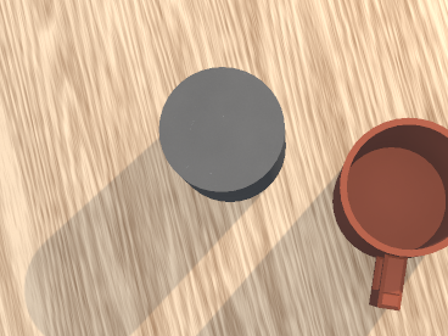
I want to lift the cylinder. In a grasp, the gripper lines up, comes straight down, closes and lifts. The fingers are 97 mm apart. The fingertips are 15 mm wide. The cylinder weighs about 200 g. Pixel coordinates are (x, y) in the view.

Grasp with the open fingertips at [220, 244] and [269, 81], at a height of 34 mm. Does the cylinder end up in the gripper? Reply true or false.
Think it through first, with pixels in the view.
Way in: clear.
The fingers overlap it by 30 mm from their tips.
Width at the pads: 64 mm
Once gripped, the pads press on it about 15° from head-on.
Weight: about 200 g
Center of mass: [226, 138], 14 mm horizontally from the middle of where it's gripped
The pads can hold that.
Answer: true
